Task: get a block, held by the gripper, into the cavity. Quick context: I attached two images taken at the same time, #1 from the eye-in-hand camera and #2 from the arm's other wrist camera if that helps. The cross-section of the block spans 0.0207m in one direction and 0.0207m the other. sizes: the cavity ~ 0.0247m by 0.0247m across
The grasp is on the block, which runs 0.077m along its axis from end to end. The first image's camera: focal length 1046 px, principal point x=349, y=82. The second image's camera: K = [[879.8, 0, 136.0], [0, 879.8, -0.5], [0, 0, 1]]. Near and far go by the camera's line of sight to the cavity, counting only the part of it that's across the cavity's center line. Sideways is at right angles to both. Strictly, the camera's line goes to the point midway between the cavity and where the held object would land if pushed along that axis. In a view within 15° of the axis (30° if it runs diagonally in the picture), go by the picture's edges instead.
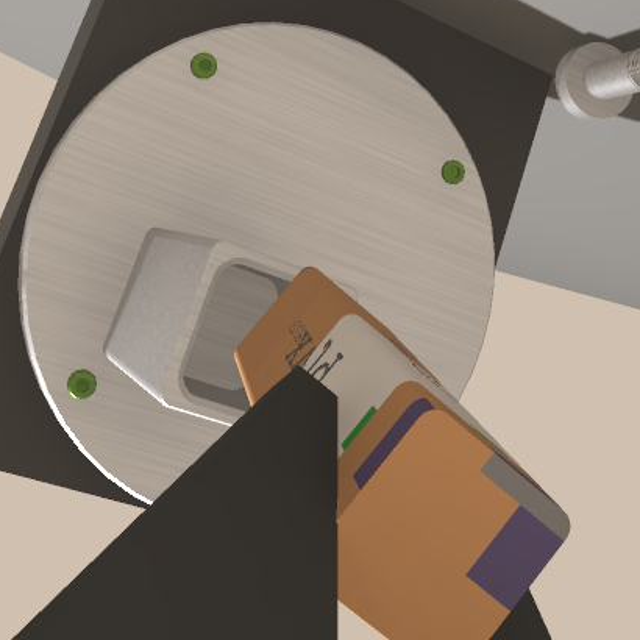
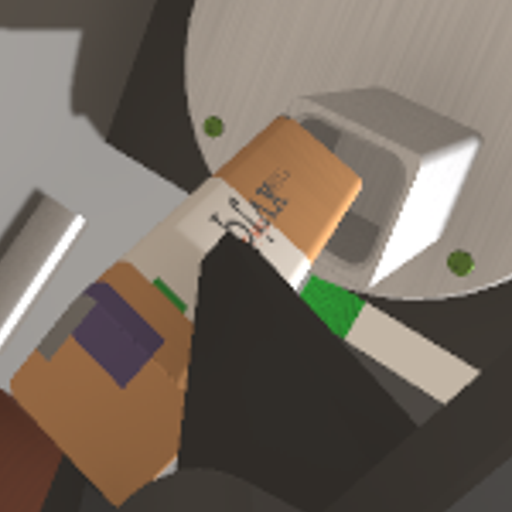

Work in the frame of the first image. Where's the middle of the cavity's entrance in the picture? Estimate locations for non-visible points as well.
x=263, y=344
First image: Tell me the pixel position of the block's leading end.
x=314, y=345
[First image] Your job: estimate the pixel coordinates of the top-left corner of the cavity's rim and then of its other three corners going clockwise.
x=226, y=258, x=343, y=300, x=300, y=429, x=178, y=391
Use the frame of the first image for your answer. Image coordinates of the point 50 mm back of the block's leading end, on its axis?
x=380, y=449
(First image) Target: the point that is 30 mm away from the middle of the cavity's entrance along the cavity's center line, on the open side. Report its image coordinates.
x=325, y=372
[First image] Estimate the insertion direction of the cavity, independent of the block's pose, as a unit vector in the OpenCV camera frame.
[-0.40, 0.08, 0.91]
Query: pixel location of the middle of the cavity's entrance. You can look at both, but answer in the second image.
x=329, y=190
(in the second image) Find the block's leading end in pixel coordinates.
x=292, y=181
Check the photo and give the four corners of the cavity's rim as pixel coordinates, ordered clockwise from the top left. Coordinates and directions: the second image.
x=300, y=112, x=406, y=165, x=360, y=273, x=259, y=213
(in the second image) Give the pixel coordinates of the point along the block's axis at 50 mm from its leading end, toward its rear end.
x=191, y=299
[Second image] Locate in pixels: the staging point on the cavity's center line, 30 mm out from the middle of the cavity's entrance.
x=270, y=213
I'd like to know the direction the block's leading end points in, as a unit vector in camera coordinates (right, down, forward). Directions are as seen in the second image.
[0.45, -0.17, 0.87]
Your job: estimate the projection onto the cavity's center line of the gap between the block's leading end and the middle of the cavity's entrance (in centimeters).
1.6 cm
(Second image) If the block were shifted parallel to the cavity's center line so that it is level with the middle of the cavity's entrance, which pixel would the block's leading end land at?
x=322, y=171
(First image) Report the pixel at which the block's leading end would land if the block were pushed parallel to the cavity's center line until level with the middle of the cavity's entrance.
x=282, y=333
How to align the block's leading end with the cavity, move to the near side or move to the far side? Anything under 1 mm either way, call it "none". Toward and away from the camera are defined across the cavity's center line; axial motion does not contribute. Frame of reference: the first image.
Near side
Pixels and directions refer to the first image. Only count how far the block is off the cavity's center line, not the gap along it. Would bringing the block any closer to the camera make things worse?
No
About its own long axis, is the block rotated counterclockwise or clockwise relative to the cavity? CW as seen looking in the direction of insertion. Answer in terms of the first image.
Clockwise
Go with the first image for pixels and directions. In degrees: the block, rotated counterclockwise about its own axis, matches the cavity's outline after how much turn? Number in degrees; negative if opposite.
19
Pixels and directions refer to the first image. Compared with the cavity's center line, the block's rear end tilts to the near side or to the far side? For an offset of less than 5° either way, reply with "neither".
Near side
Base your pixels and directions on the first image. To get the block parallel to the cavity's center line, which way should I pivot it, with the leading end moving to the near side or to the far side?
Near side
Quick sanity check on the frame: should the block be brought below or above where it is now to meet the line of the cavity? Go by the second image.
Below
